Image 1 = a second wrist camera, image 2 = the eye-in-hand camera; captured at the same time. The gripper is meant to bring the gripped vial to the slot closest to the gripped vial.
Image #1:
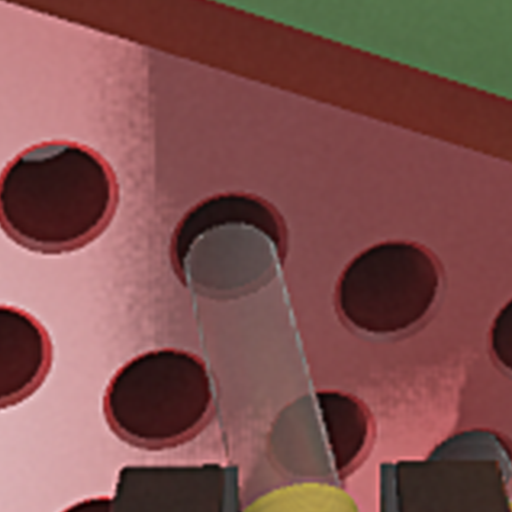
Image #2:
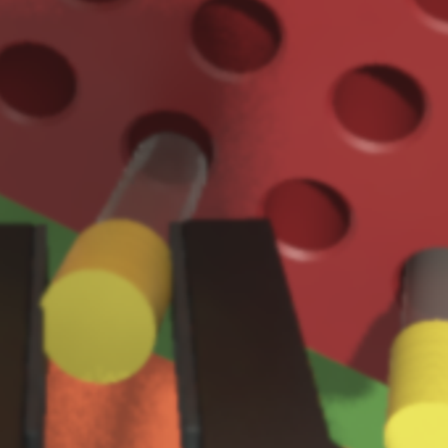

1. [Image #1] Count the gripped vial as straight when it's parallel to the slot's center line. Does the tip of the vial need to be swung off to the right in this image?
No.

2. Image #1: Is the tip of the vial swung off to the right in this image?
Yes.

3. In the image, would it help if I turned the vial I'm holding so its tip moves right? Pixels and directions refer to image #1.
No

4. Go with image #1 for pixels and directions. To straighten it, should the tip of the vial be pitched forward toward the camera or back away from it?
The tip should be pitched back away from the camera.

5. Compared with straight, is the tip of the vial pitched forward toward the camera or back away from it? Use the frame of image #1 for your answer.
The tip is pitched forward toward the camera.

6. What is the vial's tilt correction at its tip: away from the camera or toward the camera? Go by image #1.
The tip needs 15° away from the camera.

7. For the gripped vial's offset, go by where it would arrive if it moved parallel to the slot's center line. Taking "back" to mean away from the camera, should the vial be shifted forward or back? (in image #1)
back
